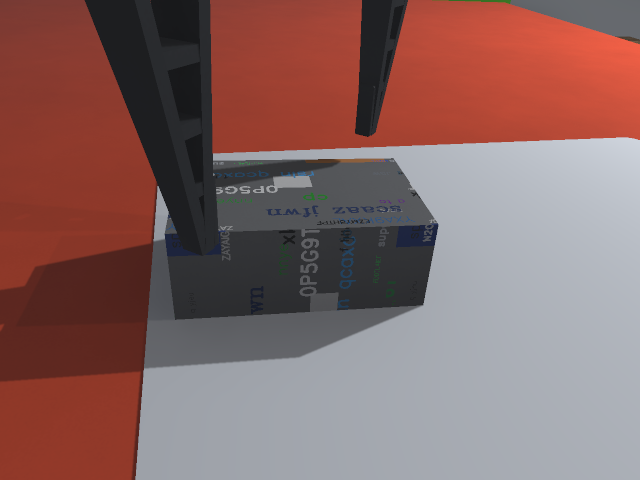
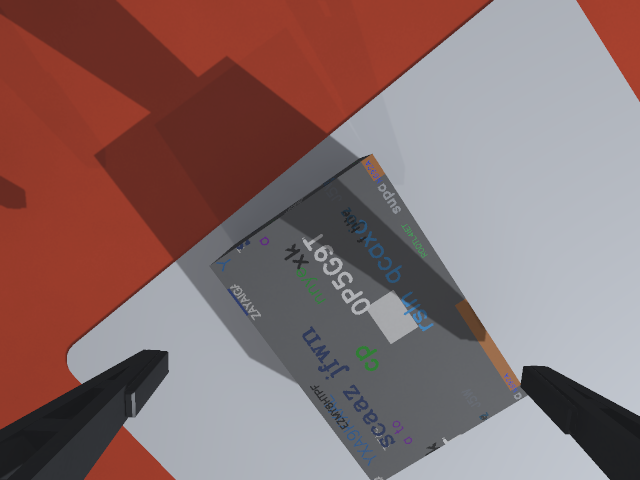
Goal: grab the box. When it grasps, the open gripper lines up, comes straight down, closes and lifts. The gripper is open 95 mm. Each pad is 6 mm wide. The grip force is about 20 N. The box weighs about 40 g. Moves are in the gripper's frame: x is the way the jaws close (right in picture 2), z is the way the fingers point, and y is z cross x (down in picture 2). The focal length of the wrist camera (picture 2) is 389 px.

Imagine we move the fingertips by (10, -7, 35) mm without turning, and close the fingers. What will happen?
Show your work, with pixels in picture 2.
Open fingertips: (233, 296) and (498, 308)
Their height above the table: 8 mm
Way in: clear.
The fingers overlap it by 26 mm from their tips.
Width at the pads: 72 mm
Once gripped, the pads press on it about 30° from head-on.
Weight: about 40 g
Center of mass: (366, 312), 1 mm horizontally from the middle of where it's gripped
The pads can hold that.
Answer: It's held firmly, and lifts cleanly.

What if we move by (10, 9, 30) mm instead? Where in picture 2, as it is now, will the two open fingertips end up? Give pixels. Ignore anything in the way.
(231, 345) and (501, 357)

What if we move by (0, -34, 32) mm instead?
(203, 219) and (485, 232)
